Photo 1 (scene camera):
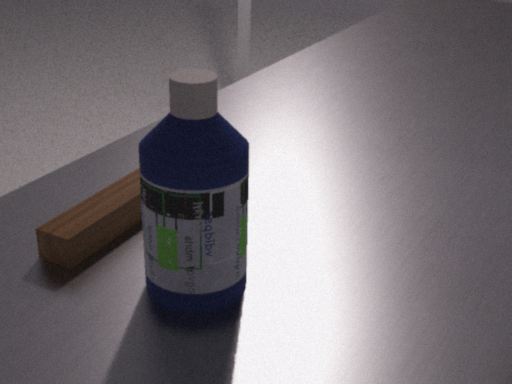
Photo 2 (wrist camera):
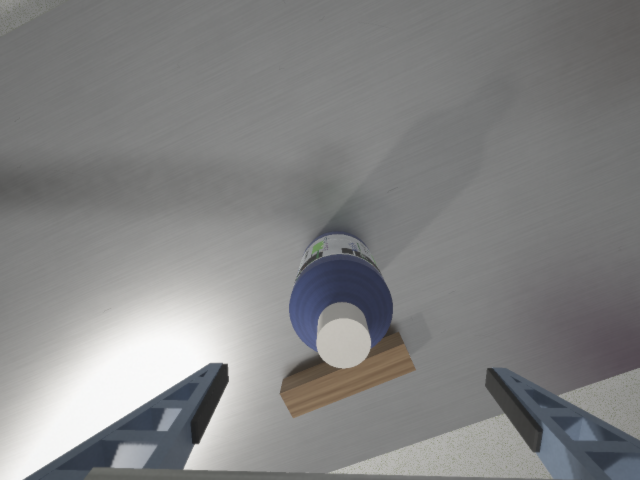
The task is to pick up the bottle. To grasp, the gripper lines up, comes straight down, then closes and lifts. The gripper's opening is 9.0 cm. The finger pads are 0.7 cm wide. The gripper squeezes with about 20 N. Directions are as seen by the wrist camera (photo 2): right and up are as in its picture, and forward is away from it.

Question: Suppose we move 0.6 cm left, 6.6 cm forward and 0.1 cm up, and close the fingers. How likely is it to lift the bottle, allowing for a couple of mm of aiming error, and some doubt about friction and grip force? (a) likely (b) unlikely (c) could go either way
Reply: a

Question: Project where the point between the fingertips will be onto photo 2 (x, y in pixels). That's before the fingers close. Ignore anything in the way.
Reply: (332, 325)
